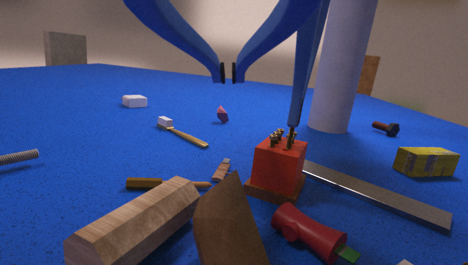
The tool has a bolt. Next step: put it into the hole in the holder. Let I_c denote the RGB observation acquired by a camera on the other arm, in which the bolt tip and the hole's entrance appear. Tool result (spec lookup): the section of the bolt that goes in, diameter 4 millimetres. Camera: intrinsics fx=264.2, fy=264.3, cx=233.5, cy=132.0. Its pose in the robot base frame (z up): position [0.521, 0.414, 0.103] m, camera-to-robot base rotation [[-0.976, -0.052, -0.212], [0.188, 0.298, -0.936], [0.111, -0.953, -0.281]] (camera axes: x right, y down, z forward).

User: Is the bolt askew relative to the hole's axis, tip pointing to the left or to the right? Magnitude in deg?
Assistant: 0°

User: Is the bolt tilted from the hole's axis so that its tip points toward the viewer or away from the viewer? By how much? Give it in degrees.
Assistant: Unclear from this view: probably between 16° toward and 18° away. I'd look again from closer, or from another side.
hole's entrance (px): (285, 149)

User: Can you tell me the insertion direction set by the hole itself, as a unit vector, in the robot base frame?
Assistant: [0.00, 0.00, -1.00]

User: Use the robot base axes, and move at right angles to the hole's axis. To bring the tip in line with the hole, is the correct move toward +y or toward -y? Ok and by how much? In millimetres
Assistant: 1.9 mm +y
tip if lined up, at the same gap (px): (285, 149)
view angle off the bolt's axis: 72°
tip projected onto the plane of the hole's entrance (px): (288, 149)
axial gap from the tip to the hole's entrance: 0.2 mm
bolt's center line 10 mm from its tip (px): (290, 136)
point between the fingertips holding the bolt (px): (292, 125)

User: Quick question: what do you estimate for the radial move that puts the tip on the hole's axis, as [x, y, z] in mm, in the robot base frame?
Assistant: [3.1, 1.9, 0.0]
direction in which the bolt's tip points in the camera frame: [-0.11, 0.95, 0.28]
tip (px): (288, 148)

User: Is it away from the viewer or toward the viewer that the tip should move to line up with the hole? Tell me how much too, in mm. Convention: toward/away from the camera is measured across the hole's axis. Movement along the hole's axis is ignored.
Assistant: Can't tell exactly from this view: somewhere between 8.0 mm toward and 3.0 mm away. A closer look or another angle would help.
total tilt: 0°
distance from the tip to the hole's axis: 3.6 mm
